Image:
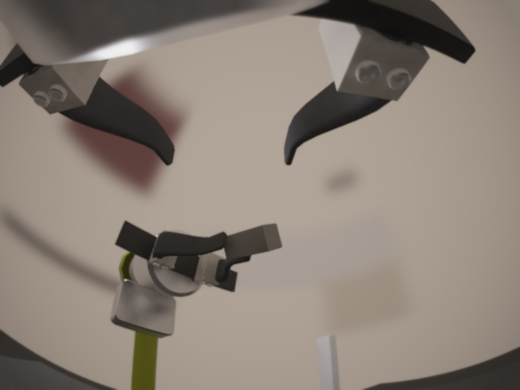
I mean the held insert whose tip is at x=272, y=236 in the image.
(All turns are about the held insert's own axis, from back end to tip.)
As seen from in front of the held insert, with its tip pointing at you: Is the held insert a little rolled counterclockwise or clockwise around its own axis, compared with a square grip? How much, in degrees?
Counterclockwise, 31°
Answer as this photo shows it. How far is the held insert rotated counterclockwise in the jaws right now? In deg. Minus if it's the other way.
31
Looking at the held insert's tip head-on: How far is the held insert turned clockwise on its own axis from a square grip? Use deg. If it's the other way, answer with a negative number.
-31
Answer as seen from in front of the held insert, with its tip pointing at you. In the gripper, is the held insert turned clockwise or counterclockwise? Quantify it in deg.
Counterclockwise, 31°
